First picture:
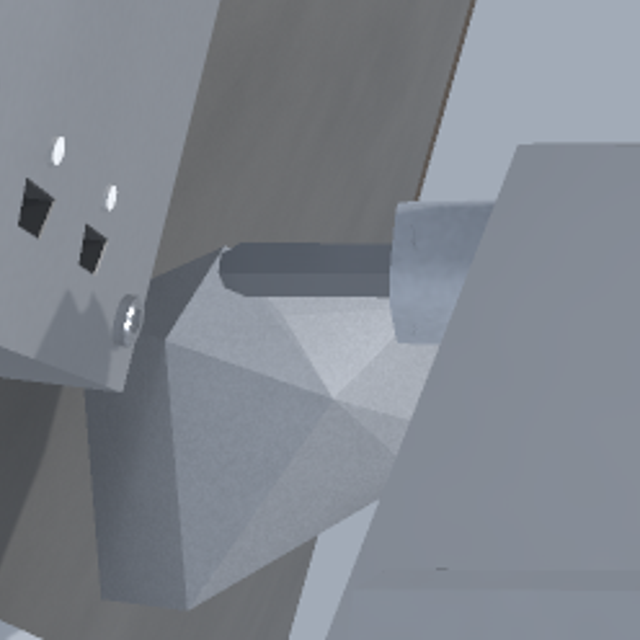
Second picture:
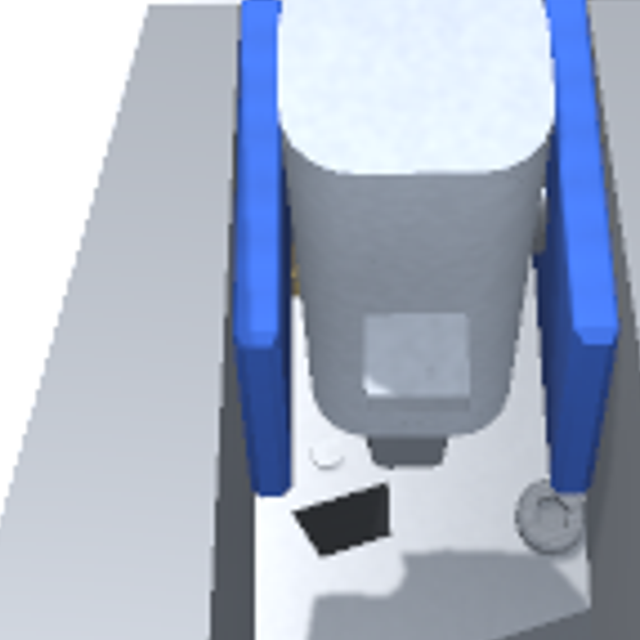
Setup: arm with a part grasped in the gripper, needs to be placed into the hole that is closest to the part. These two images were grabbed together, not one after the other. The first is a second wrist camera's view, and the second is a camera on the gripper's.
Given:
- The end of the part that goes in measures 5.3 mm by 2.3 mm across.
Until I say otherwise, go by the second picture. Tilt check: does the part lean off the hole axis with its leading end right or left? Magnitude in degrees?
right, 6 deg
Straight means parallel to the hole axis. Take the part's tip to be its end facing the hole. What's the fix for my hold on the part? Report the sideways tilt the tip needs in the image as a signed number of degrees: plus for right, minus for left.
-6°
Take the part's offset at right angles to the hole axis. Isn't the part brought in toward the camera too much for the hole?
No
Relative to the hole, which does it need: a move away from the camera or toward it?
toward
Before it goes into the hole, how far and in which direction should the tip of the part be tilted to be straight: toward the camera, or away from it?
4° away from the camera
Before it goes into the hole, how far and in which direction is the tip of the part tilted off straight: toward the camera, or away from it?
4° toward the camera
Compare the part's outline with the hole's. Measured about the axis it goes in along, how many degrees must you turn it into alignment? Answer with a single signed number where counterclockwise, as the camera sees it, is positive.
+18 degrees
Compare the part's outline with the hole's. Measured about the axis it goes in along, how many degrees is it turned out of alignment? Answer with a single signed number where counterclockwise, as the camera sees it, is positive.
-18 degrees
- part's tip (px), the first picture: (223, 272)
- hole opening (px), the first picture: (92, 251)
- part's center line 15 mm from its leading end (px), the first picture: (407, 272)
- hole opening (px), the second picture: (347, 521)
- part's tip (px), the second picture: (407, 456)
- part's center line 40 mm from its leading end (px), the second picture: (414, 97)
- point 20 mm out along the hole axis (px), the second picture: (372, 417)
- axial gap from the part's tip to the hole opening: 9.8 mm
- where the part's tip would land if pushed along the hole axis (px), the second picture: (393, 504)
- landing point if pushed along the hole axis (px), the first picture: (103, 257)
